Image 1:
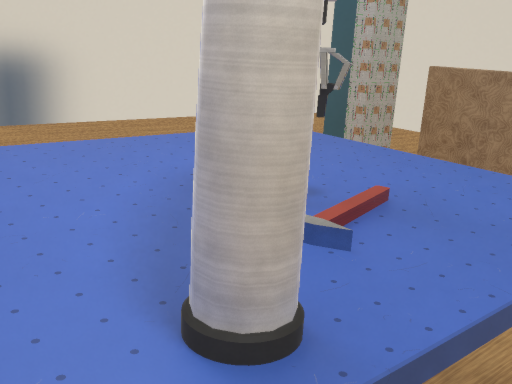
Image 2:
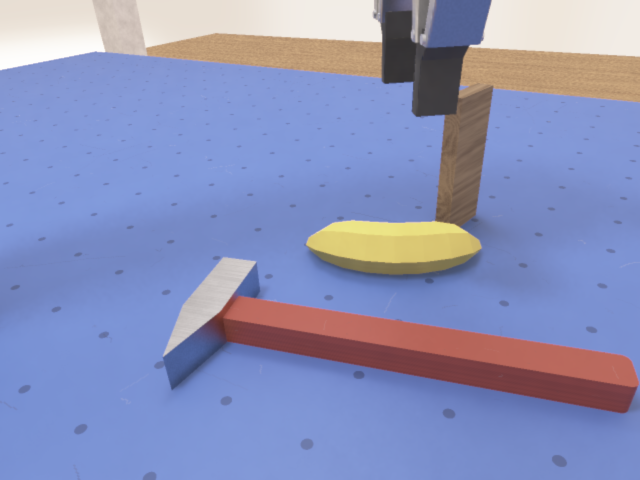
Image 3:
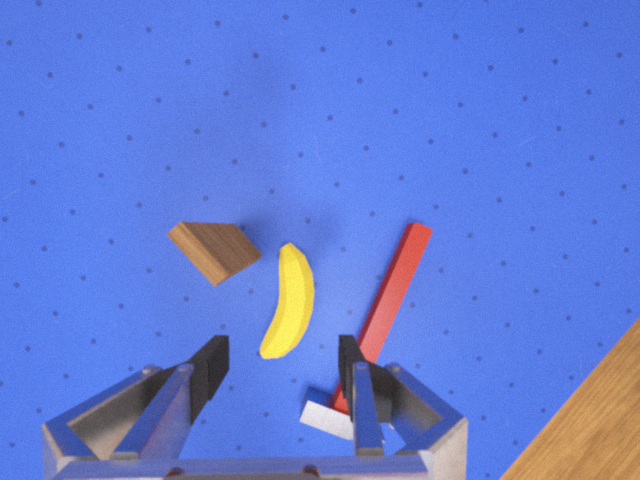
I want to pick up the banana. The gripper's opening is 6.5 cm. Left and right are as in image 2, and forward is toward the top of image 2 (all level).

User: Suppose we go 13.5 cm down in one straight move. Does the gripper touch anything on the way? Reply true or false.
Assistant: true
